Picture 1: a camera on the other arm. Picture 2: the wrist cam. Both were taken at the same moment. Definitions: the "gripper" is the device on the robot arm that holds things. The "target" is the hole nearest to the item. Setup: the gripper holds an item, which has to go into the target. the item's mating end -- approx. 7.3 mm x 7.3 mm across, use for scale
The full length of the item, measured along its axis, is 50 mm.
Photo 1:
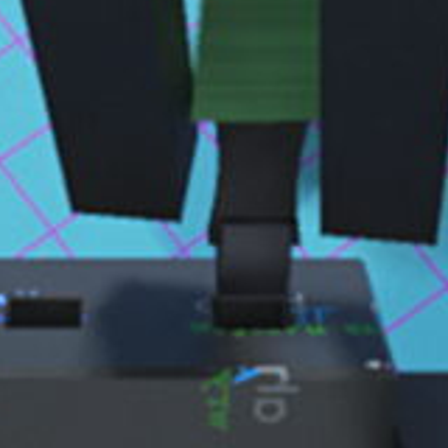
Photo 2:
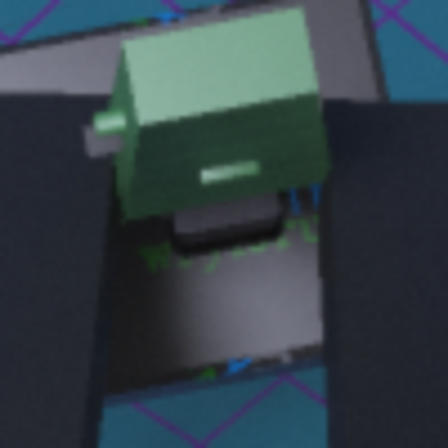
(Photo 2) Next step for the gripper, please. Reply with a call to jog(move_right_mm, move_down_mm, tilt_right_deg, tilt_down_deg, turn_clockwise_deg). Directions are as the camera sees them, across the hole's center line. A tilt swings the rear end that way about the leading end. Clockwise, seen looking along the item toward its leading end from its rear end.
jog(0.1, 0.0, 0, 0, 0)

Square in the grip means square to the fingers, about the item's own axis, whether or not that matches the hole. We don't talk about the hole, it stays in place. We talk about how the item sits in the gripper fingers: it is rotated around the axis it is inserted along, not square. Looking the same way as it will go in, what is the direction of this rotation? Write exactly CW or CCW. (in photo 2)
CCW
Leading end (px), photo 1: x=250, y=282
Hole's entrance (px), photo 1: x=250, y=311
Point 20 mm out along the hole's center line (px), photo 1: x=261, y=125
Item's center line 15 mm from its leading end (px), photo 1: x=258, y=142
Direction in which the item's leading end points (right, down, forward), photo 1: [0.02, 0.83, 0.56]
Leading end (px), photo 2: x=218, y=187
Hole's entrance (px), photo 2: x=220, y=193
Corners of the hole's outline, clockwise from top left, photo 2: x=158, y=152, x=261, y=132, x=282, y=235, x=178, y=255
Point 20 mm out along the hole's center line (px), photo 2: x=220, y=153
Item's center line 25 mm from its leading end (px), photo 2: x=219, y=136
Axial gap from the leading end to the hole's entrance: 3.3 mm
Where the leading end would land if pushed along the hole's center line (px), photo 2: x=218, y=193
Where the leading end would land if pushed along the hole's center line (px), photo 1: x=249, y=311
